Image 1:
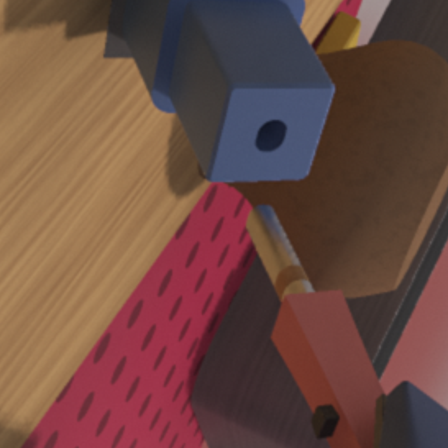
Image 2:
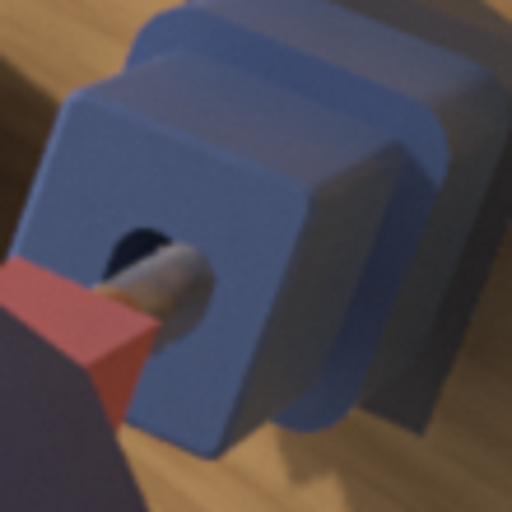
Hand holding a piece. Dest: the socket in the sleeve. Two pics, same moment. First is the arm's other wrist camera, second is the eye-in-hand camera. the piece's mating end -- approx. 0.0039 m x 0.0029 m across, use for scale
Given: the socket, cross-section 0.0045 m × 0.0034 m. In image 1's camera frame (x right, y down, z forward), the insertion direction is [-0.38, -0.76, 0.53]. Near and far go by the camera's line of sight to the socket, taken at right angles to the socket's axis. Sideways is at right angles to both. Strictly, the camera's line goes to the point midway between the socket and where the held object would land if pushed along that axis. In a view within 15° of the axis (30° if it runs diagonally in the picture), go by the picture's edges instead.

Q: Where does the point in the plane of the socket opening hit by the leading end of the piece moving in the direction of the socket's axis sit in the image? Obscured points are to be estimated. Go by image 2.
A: (247, 249)

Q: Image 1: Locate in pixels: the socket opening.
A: (271, 136)

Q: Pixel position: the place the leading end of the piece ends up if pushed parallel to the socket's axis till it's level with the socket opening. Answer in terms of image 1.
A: (231, 159)

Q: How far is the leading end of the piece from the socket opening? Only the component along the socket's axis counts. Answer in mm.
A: 9.5 mm

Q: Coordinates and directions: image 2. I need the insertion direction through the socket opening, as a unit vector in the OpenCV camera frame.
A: [0.41, -0.17, 0.90]

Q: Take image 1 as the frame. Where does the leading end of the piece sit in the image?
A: (259, 218)

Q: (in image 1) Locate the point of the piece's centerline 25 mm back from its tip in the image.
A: (346, 397)

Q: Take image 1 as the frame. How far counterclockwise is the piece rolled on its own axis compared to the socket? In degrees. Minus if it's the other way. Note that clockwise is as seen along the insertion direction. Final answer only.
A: 0

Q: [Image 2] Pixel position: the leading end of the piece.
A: (179, 289)

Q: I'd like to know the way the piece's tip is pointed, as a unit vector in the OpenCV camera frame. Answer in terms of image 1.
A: [-0.39, -0.75, 0.53]

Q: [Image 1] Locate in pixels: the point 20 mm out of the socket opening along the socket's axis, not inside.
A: (337, 265)

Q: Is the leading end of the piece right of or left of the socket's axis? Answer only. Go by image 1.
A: left

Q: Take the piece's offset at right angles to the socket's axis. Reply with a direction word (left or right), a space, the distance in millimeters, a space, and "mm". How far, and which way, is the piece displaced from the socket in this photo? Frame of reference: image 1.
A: left 5.0 mm

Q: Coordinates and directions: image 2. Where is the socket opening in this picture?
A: (142, 277)

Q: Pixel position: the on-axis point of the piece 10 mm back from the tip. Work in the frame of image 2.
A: (96, 339)
